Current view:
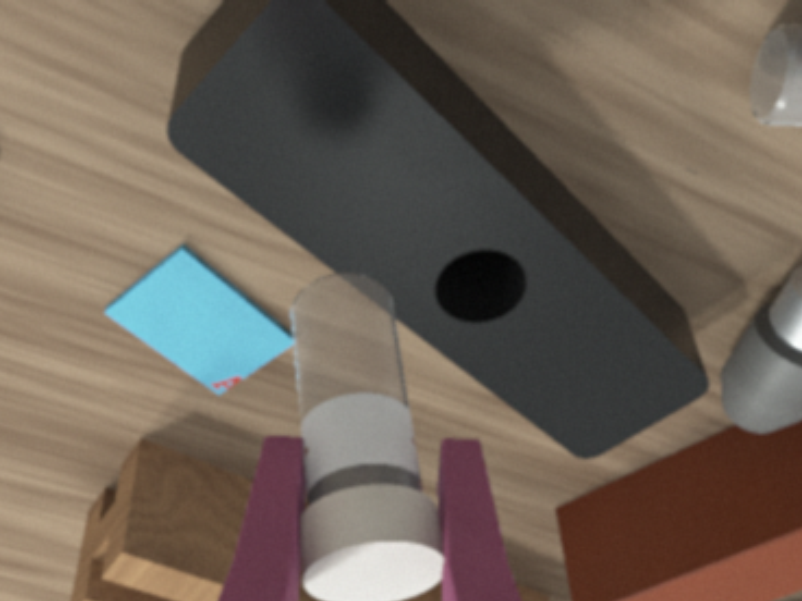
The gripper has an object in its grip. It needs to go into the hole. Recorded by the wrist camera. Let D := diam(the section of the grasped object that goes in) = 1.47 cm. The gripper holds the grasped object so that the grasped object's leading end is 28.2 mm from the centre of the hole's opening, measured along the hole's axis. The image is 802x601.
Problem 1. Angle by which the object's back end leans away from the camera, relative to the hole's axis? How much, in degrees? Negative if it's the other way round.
9

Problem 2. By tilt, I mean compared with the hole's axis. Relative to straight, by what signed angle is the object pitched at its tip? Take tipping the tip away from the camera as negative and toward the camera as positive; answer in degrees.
+9°

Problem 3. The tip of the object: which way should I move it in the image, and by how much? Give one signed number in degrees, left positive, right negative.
-4°

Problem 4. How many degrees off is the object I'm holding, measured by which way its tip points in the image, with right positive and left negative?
-4°

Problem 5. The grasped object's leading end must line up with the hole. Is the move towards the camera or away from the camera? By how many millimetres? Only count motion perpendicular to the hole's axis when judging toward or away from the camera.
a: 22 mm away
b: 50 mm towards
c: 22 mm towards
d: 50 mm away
a

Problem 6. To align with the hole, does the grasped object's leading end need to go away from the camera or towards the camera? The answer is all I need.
Away

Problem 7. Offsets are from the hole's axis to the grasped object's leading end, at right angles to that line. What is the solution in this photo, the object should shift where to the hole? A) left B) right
B

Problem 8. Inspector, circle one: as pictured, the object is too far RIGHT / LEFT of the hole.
Left

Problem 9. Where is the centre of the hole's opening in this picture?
[480, 287]

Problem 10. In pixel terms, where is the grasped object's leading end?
[341, 305]

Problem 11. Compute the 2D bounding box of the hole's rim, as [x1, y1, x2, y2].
[434, 249, 526, 322]

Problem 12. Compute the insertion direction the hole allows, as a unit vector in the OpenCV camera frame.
[-0.03, -0.80, 0.60]

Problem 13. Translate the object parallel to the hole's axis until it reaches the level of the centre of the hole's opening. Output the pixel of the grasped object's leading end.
[340, 191]

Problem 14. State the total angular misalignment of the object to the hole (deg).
10°

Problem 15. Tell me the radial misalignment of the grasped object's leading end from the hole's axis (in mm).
32 mm
